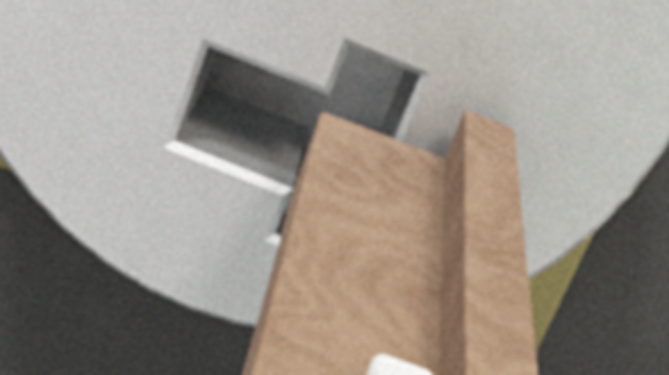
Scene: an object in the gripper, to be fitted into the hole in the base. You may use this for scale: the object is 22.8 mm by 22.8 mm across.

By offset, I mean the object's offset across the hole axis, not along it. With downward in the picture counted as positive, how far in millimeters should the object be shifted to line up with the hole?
-4 mm

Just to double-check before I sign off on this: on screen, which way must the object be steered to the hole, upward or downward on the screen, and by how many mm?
Upward, 4 mm

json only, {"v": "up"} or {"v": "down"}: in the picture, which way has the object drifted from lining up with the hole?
{"v": "down"}

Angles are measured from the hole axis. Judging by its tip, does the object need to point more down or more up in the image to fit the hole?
down

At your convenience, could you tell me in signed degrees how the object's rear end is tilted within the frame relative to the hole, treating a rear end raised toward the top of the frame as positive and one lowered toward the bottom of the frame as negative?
-2°

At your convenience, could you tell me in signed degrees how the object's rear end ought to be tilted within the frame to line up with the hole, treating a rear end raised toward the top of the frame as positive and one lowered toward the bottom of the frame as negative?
+2°

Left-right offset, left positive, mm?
-14 mm

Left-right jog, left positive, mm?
14 mm

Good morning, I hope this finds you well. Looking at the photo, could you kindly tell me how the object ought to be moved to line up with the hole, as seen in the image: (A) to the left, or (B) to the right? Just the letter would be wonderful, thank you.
A
